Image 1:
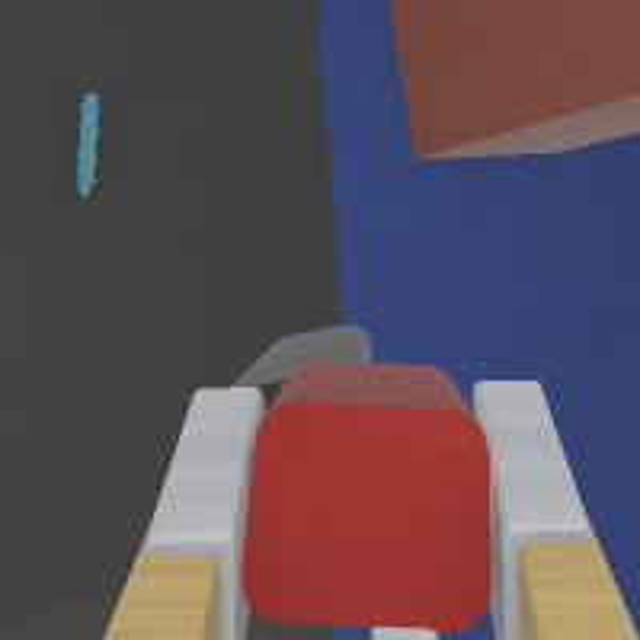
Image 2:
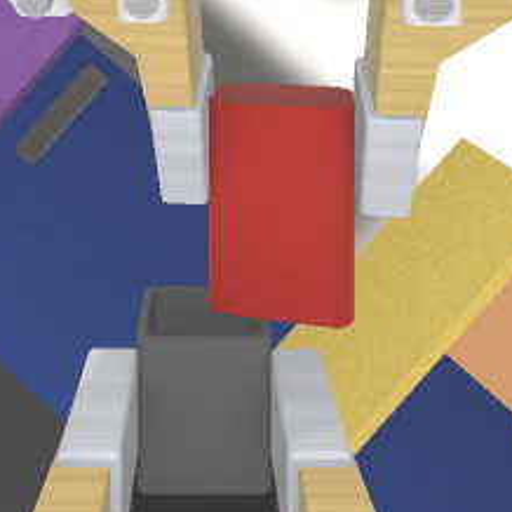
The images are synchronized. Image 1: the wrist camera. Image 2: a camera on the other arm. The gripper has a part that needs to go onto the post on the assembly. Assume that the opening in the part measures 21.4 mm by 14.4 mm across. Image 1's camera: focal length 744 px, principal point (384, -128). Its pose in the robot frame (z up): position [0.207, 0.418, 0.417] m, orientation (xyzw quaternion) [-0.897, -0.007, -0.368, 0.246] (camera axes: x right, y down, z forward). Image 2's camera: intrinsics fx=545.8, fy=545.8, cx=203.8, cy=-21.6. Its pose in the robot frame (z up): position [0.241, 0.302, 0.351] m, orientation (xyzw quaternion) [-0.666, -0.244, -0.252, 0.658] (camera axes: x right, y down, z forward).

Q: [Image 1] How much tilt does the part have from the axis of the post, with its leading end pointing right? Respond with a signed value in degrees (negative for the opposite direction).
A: 0
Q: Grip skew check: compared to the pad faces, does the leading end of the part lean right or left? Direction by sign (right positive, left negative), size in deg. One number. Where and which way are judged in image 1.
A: 0
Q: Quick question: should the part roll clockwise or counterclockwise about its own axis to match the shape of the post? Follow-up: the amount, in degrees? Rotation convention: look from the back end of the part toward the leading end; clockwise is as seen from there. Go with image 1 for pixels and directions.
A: 12° counterclockwise
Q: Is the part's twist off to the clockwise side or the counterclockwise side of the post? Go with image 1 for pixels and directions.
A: clockwise
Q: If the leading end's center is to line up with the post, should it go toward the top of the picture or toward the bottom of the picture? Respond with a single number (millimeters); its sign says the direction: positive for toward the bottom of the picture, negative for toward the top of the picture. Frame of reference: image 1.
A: 7
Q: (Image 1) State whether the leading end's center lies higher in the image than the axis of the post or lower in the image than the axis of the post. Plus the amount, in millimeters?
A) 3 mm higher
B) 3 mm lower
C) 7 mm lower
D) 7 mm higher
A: D
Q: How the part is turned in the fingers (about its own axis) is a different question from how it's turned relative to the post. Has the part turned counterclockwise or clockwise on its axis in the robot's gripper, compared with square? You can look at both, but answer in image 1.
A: clockwise
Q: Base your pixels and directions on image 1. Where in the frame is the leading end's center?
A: (369, 434)
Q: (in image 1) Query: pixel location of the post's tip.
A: (276, 499)
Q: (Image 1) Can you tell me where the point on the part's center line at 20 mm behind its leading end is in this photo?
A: (369, 472)
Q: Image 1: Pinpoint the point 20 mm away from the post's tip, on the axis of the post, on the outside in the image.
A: (256, 553)
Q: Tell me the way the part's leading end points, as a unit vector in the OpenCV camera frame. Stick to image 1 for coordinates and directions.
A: [-0.02, 0.46, 0.89]
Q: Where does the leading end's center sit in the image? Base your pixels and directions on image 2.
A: (282, 291)
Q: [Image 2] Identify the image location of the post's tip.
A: (204, 310)
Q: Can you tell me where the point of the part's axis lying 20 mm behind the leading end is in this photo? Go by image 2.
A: (282, 176)
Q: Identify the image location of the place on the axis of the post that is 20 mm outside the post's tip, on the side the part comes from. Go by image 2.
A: (204, 189)
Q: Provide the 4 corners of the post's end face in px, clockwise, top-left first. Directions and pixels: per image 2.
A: (145, 286), (263, 286), (272, 339), (135, 339)
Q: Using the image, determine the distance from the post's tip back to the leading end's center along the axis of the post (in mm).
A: 0
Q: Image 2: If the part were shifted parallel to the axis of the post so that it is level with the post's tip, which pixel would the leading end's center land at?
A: (282, 292)
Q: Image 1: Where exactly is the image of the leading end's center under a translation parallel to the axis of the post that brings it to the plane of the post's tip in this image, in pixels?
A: (369, 434)
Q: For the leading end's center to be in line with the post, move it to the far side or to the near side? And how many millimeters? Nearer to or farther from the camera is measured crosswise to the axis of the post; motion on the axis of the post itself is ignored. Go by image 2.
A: 6 mm to the near side
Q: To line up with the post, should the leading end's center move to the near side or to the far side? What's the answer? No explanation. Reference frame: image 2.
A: near side
